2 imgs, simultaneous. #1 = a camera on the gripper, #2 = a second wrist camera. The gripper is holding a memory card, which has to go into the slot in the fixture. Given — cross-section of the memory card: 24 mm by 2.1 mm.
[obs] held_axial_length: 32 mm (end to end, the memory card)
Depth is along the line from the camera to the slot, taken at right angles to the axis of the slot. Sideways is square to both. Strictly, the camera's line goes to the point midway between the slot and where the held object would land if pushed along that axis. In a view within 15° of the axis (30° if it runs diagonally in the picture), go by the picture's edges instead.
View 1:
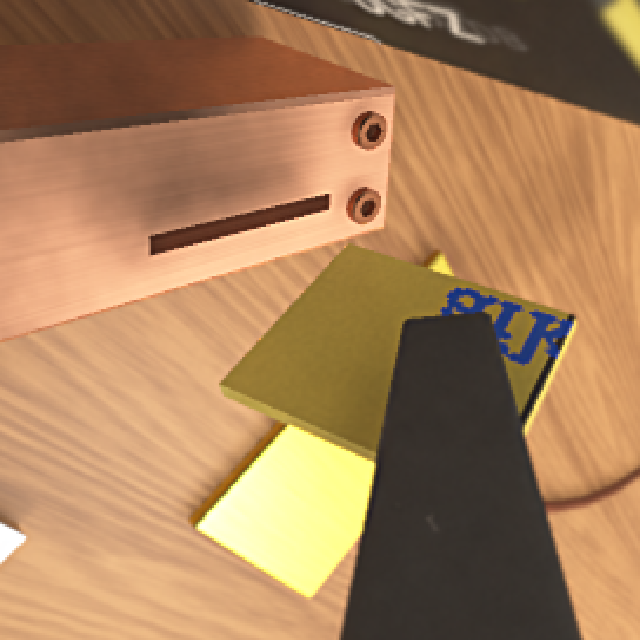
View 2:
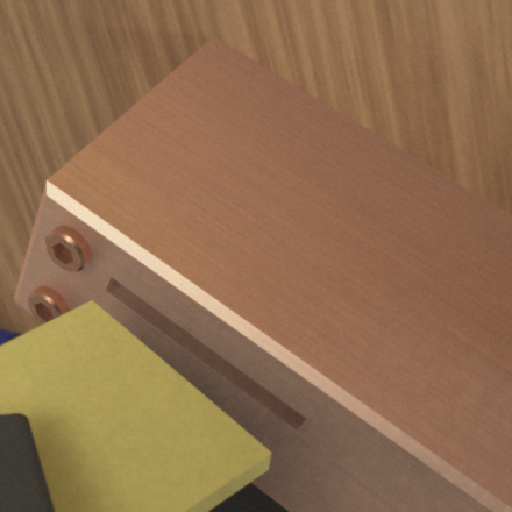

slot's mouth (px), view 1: [248, 221]
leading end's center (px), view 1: [290, 311]
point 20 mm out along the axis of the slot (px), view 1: [345, 287]
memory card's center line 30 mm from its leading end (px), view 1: [520, 397]
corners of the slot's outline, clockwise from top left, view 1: [148, 236], [330, 192], [329, 209], [149, 256]
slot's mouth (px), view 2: [201, 351]
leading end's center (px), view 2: [174, 376]
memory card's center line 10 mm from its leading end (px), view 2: [88, 426]
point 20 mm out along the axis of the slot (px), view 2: [93, 487]
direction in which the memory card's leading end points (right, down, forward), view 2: [0.82, -0.34, 0.47]
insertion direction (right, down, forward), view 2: [0.60, -0.52, 0.60]
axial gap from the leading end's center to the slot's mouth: 10 mm
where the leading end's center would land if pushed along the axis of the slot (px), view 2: [226, 310]
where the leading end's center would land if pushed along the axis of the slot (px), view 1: [247, 277]
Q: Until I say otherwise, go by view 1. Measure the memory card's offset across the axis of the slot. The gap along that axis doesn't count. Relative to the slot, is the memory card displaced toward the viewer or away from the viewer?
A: Away from the viewer
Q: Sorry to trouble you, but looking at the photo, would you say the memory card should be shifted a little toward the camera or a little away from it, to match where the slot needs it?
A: toward
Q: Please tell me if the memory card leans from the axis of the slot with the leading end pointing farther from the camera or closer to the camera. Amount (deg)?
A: closer, 12°
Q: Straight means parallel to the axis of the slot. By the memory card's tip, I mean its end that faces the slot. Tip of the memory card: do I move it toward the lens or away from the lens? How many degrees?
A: Away from the lens, 12°
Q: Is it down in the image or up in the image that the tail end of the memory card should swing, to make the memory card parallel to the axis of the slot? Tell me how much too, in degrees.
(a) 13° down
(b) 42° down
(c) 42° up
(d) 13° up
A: a
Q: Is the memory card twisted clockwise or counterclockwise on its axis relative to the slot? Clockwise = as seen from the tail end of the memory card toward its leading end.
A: counterclockwise
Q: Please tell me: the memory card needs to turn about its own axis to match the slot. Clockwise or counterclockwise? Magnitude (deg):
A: clockwise, 19°
